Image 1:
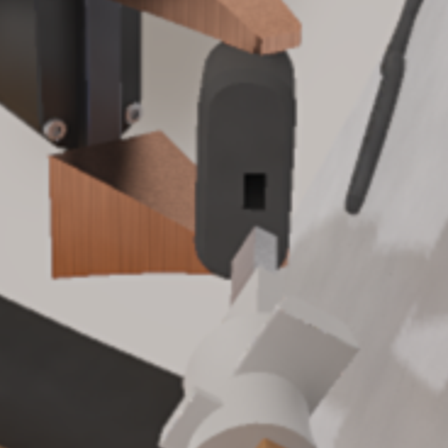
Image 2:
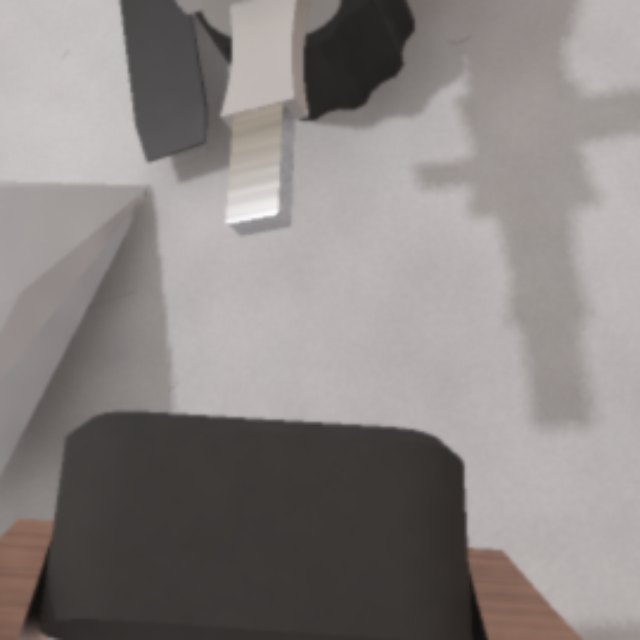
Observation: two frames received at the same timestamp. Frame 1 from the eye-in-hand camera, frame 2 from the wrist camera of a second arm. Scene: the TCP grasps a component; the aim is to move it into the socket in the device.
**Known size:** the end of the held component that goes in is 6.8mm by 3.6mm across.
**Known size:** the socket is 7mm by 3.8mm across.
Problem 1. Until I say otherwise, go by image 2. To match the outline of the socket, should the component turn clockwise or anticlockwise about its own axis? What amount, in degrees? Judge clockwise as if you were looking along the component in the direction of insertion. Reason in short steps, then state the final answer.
Across its tip, its midline runs from (232, 230) to (284, 219)
Matched to the socket, that would run from (229, 223) to (287, 226)
So it's rolled about 28° clockwise
=> 28 deg anticlockwise
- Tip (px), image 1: (254, 247)
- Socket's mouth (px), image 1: (254, 191)
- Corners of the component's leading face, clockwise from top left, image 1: (255, 225), (276, 236), (253, 270), (232, 259)
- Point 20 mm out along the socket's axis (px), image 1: (253, 246)
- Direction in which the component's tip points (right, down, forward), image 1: [0.04, -0.38, 0.92]
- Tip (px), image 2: (258, 225)
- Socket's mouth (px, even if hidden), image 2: (276, 446)
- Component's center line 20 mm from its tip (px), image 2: (265, 86)
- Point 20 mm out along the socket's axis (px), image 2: (283, 275)
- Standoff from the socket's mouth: 26.4 mm
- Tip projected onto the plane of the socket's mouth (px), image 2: (246, 445)
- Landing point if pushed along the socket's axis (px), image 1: (256, 174)
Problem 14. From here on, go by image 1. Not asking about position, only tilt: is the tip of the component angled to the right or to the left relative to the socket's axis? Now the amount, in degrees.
0 deg
